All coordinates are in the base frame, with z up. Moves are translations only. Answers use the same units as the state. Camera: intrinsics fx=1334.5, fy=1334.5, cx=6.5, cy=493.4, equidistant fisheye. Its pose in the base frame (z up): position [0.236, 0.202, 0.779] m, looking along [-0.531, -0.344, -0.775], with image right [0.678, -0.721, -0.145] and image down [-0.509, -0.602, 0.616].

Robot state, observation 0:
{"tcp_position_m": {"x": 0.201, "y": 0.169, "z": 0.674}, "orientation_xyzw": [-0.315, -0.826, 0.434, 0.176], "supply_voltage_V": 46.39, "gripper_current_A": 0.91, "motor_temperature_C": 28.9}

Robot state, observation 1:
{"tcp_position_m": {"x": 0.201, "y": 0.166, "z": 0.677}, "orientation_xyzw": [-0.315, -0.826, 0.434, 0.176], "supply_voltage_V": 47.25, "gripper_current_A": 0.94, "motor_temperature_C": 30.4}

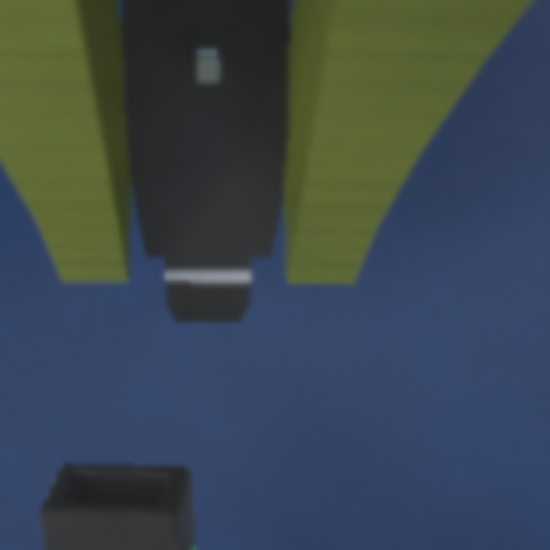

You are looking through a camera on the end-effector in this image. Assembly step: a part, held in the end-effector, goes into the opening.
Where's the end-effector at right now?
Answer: {"x": 0.201, "y": 0.166, "z": 0.677}

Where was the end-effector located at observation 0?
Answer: {"x": 0.201, "y": 0.169, "z": 0.674}

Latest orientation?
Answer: [-0.315, -0.826, 0.434, 0.176]
